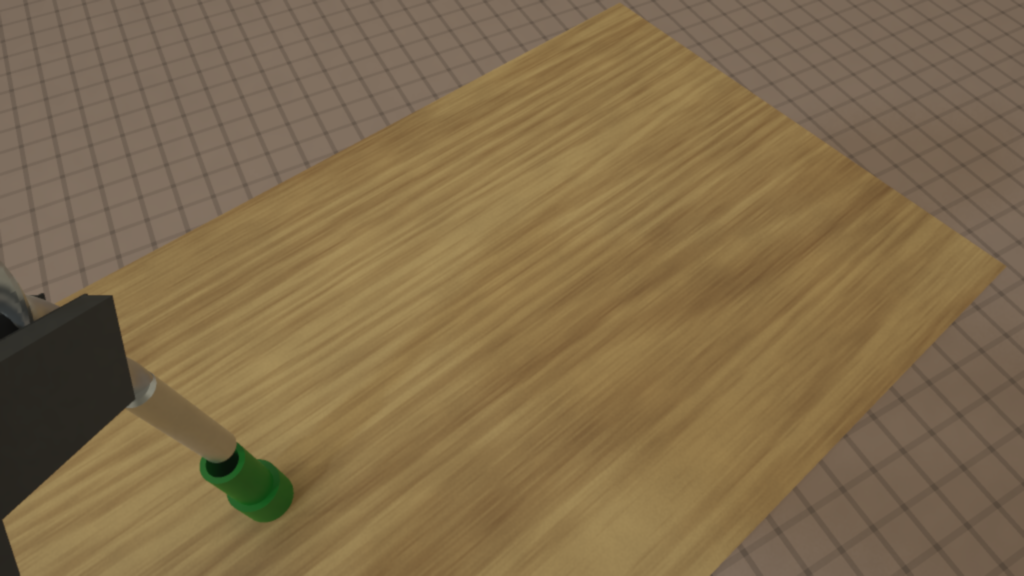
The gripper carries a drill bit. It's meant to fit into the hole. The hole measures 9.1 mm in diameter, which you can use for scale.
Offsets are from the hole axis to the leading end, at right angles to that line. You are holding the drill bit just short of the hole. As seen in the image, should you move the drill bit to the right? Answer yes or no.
No

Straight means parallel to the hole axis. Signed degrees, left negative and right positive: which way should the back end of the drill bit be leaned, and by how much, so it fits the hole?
+3°

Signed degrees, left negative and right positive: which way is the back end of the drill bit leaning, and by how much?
-3°

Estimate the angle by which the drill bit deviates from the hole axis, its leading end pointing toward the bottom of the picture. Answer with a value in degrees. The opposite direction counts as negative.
-1

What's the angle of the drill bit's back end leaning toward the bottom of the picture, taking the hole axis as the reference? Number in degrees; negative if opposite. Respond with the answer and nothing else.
1

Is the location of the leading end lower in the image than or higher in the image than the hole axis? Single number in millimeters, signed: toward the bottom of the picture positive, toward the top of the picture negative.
-2.4

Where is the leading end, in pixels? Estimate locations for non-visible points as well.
x=221, y=447

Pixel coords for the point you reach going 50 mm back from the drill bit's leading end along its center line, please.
x=117, y=376

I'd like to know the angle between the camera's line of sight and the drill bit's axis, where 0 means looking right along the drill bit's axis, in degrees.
31°

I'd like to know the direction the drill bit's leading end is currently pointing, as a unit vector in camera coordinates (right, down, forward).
[0.04, 0.52, 0.86]

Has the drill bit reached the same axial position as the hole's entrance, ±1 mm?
no

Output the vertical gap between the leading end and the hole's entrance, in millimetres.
4.7 mm

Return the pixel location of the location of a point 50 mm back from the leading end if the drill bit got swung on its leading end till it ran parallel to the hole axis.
x=130, y=373
